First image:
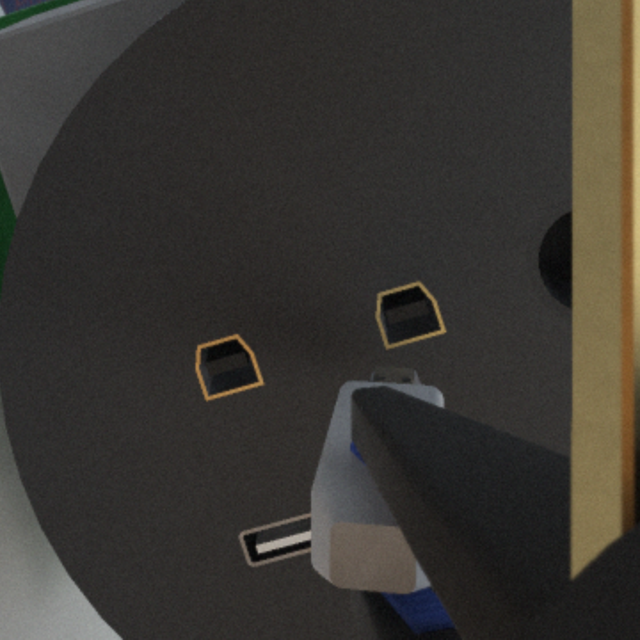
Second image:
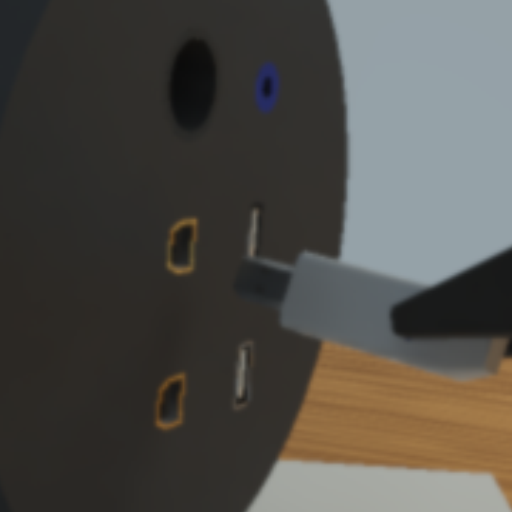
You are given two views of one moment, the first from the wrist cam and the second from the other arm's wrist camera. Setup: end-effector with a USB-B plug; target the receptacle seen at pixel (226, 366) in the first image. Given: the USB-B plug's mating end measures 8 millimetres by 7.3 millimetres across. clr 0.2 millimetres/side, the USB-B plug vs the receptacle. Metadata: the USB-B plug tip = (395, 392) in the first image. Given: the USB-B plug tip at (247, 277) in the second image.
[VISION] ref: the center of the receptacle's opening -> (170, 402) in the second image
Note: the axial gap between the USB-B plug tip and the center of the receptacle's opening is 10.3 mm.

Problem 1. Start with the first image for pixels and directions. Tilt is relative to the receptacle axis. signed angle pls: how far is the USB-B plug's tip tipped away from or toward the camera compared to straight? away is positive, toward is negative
+6°
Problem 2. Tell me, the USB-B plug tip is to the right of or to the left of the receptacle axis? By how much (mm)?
25 mm right
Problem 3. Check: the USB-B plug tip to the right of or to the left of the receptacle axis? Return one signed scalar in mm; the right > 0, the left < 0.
25
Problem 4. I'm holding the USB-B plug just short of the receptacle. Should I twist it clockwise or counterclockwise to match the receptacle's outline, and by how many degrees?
Counterclockwise, 18 degrees.
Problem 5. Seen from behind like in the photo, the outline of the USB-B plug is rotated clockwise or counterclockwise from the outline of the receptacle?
clockwise
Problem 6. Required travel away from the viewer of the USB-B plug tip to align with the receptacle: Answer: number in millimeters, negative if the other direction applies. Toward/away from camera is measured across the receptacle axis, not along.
2
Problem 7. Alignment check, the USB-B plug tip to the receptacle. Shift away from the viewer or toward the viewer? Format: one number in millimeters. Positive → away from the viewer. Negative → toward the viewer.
2
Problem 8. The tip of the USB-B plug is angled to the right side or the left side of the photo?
It is angled to the right side.
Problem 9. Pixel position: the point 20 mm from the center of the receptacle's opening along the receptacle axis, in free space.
(214, 425)
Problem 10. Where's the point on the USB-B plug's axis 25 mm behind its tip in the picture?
(386, 458)
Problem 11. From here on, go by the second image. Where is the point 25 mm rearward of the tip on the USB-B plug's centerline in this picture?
(363, 310)
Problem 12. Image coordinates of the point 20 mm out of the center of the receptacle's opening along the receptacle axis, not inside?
(267, 423)
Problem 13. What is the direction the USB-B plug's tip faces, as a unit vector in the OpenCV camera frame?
[-0.85, -0.23, 0.48]
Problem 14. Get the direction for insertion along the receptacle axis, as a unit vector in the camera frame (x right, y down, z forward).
[-0.92, -0.15, 0.37]
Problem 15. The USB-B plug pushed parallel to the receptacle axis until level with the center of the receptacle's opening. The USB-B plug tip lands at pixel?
(198, 269)
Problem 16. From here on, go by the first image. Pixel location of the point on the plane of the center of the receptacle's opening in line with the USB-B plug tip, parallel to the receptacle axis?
(390, 363)
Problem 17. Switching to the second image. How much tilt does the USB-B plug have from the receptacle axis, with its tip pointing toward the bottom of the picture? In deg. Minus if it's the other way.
-6
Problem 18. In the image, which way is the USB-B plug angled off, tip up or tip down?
Tip up
